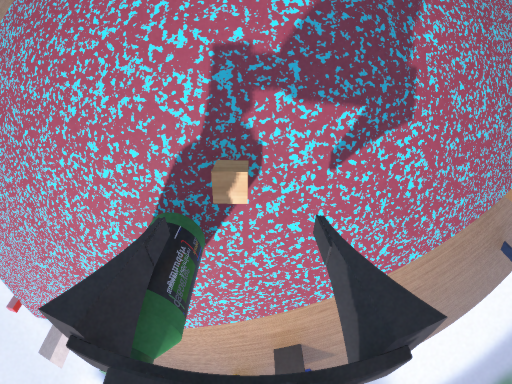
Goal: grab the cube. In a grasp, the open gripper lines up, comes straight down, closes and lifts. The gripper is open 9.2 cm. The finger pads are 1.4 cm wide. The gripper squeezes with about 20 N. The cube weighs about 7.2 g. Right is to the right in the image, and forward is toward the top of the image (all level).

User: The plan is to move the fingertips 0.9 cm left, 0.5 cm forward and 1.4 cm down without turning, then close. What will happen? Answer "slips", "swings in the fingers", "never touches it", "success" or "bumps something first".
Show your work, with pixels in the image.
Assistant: Open fingertips: (161, 207) and (296, 205)
Their height above the table: 2.7 cm
Way in: clear.
Between the pads: nothing. They close 0.4 cm short of it.
Answer: never touches it

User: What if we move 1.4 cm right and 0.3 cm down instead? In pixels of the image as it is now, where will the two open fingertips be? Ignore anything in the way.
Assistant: (189, 224) and (333, 220)

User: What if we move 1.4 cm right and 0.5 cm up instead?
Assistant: (186, 231) and (337, 227)
